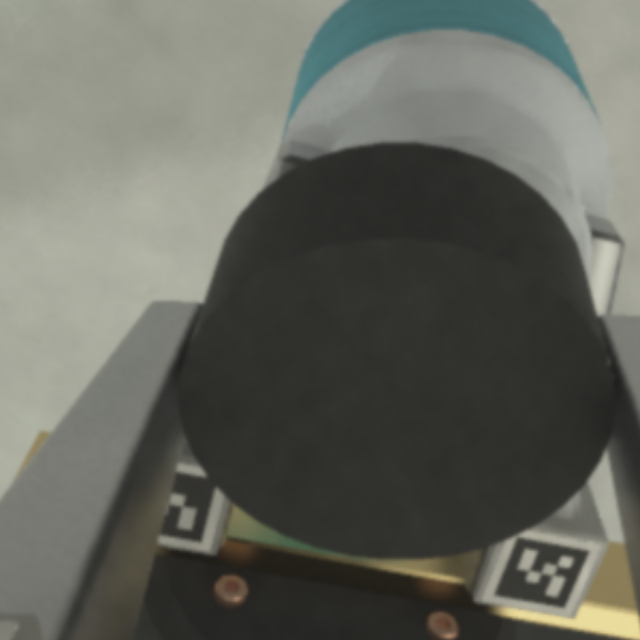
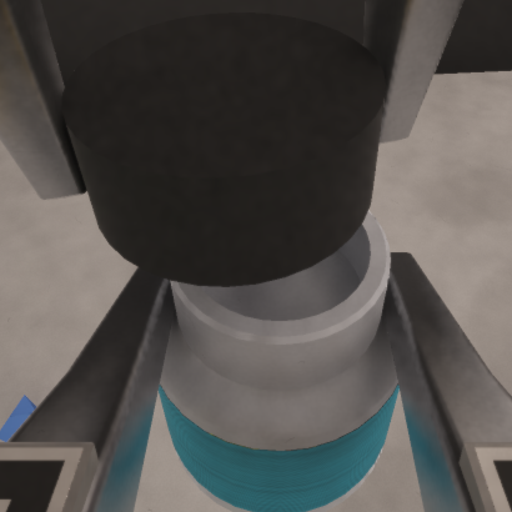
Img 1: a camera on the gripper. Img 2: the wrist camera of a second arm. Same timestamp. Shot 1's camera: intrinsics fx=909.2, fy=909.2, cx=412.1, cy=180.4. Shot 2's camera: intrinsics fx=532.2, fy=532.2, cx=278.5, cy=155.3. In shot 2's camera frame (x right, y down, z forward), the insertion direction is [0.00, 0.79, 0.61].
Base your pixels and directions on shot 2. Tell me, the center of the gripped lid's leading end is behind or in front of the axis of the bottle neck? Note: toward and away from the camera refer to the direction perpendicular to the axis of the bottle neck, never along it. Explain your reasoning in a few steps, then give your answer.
Shot 2: leading end at (234, 177), bottle neck at (279, 243)
Shot 1: leading end at (400, 304), bottle neck at (448, 265)
Let g be the gap along the axis, d the offset away from shot 2's camera, and s the offset to the right in shot 2
s ≈ -7.2 mm
In shot 2 it looks 10.6 mm out along the axis: 0.68 g + 0.73 d + 0.04 s = 10.6
In shot 1 it looks 4.3 mm out along the axis: 0.59 g - 0.77 d + 0.25 s = 4.3
Solving: g = 13.5 mm, d = 2.4 mm
=> Behind
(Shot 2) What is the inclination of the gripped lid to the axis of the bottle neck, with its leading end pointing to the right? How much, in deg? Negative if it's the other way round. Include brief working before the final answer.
Leading end at (234, 177)
10 mm back along its center line: (230, 127)
If it were straight, that would be at (231, 127)
The difference has a component of 1.1 px to the left
At about 6.55 px/mm, that's 1.1 / 6.55 = 0.2 mm
Its back end leans asin(0.2 / 10) = 1° that way, so its leading end points to the right
=> 1
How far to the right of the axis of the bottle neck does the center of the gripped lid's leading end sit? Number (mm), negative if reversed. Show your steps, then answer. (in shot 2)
Leading end at (234, 177), bottle neck at (279, 243)
Gap along the axis ≈ 13.4 mm
Pushed straight on, it lands at (238, 234)
Its miss has a component of 40.4 px to the left
Scale that way ≈ 5.6 px/mm
Offset = 40.4 / 5.6 = 7.2 mm
=> -7.2
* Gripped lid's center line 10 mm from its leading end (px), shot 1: (398, 360)
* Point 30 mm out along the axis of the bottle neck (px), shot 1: (460, 429)
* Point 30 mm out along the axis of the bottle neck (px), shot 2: (279, 98)
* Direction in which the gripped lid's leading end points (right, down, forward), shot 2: [0.01, 0.79, 0.62]
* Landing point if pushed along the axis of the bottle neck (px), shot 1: (401, 241)
